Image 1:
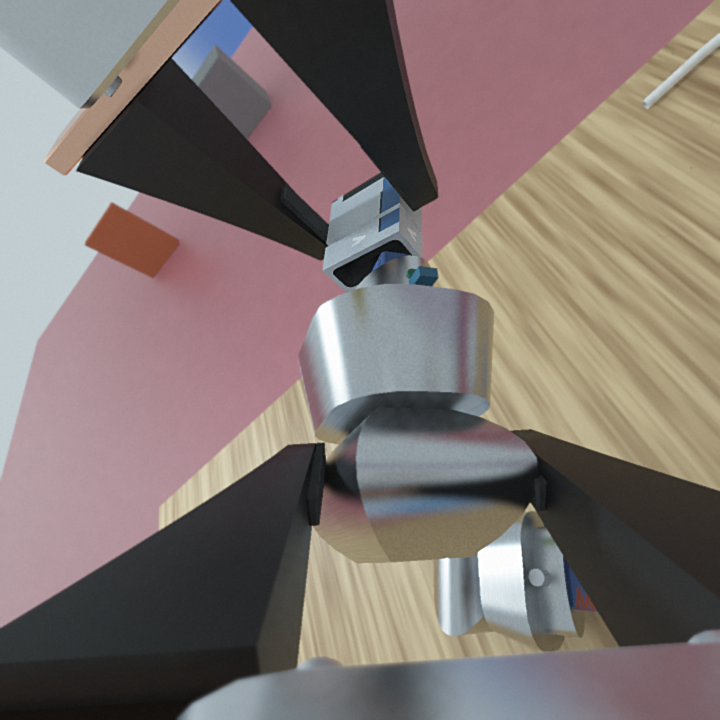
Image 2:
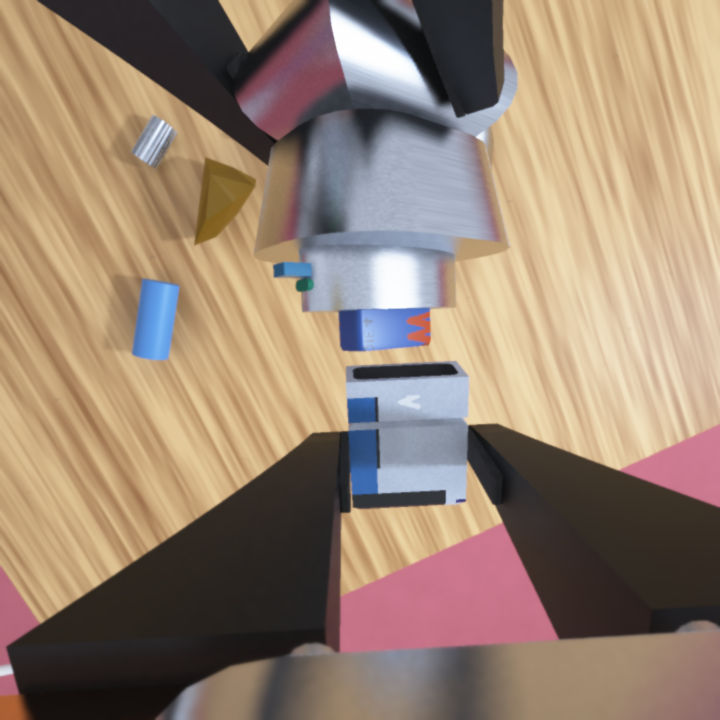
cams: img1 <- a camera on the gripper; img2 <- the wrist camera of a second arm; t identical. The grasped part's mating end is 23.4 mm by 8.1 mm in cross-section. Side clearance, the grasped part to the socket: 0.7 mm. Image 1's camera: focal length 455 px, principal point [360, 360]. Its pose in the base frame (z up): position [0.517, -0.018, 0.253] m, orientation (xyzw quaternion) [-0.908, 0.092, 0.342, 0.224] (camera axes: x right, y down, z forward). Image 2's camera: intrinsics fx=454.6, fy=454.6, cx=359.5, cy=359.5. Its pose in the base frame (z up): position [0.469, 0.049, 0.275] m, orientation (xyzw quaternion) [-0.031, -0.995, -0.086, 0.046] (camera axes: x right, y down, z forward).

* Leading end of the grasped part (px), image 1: [382, 275]
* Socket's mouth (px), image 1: [371, 265]
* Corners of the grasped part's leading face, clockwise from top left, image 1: [382, 250], [409, 254], [382, 296], [359, 294]
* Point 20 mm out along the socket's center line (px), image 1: [368, 317]
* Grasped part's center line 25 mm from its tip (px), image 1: [390, 353]
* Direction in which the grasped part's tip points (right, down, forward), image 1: [-0.06, -0.92, 0.40]
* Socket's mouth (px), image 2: [404, 371]
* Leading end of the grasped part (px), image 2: [387, 347]
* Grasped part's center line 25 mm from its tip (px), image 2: [383, 241]
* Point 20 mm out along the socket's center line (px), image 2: [403, 287]
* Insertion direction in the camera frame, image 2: [0.04, 0.96, 0.28]
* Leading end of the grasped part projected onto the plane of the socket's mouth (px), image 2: [387, 370]
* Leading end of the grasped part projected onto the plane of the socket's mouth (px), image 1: [383, 261]
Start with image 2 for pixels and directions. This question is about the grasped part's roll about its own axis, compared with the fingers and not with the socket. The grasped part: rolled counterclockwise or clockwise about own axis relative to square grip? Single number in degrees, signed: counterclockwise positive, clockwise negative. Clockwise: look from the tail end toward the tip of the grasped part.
-17
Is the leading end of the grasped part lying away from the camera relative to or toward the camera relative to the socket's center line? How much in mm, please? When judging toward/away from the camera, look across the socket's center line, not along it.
0.4 mm away
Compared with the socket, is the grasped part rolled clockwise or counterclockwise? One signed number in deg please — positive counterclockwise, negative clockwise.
37
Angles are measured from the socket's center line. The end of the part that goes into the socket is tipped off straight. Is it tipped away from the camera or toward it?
toward
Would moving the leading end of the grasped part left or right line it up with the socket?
Right
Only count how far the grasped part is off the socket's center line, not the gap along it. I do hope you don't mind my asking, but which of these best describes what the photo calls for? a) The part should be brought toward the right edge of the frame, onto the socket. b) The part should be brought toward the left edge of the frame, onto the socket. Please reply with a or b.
a
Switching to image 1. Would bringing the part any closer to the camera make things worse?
Yes
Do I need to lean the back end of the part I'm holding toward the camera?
Yes.
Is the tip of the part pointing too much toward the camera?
Yes
